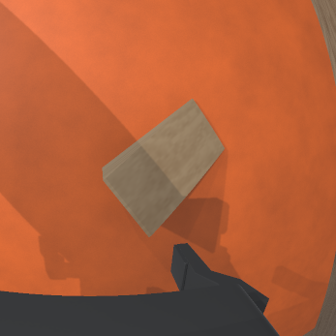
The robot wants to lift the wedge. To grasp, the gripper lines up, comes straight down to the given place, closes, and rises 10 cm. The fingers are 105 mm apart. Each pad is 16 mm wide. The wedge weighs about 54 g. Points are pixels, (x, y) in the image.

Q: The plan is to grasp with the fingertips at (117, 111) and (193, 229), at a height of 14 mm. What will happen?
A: It's held firmly, and lifts cleanly.
